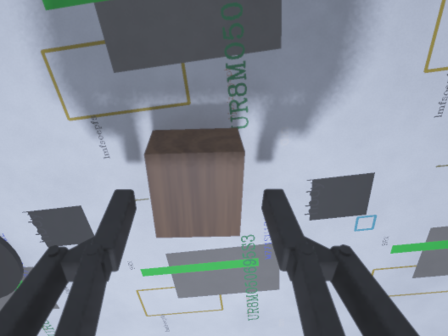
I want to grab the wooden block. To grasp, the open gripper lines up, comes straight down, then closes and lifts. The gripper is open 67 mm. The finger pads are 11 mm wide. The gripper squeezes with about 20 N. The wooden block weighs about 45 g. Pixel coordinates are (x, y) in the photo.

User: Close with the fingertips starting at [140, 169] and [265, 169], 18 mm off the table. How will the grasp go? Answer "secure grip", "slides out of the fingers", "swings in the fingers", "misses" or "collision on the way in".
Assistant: secure grip
